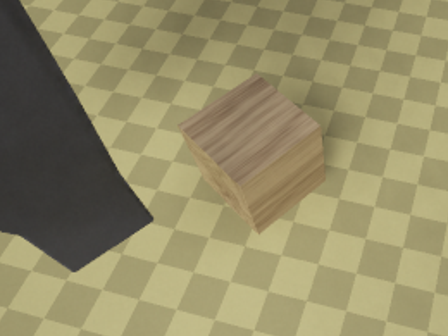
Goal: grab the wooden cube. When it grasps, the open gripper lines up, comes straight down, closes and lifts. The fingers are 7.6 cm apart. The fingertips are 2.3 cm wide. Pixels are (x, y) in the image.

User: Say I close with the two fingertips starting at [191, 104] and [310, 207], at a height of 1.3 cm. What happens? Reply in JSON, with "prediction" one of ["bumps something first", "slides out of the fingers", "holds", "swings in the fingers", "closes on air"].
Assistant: {"prediction": "holds"}
